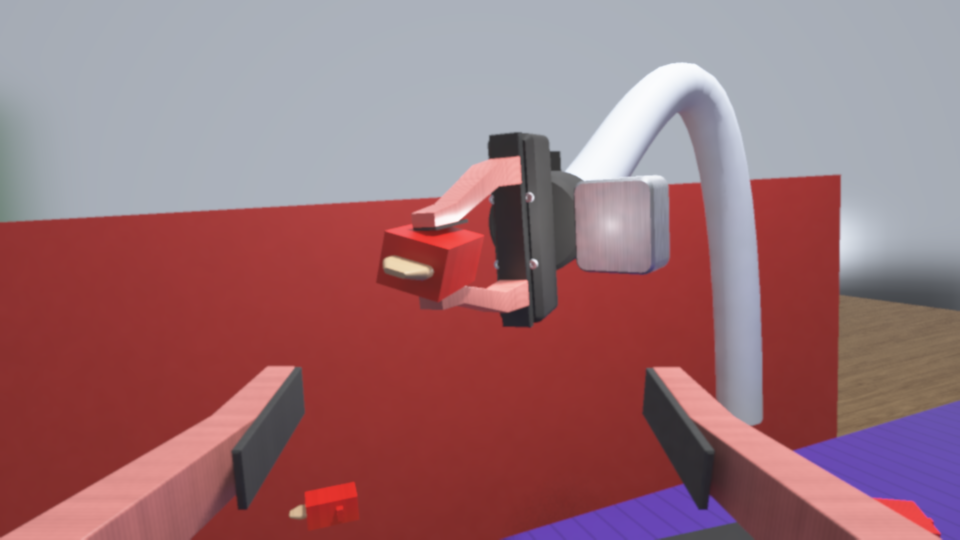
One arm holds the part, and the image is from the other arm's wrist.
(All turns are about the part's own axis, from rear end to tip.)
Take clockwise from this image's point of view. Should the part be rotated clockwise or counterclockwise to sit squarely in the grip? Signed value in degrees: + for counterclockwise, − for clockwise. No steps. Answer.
17.1
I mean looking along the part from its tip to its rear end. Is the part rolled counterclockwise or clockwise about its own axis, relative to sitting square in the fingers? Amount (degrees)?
17.1 degrees clockwise
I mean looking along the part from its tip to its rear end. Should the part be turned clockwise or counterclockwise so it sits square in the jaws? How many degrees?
17.1 degrees counterclockwise
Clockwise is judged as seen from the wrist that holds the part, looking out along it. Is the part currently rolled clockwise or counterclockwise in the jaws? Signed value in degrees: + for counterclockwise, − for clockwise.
17.1
